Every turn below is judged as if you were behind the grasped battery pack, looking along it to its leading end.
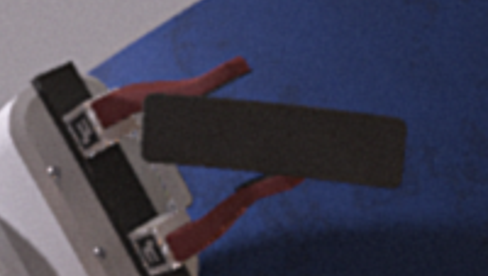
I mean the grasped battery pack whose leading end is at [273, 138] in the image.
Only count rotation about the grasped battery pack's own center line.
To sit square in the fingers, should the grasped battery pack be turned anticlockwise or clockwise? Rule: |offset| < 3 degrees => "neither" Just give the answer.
Clockwise
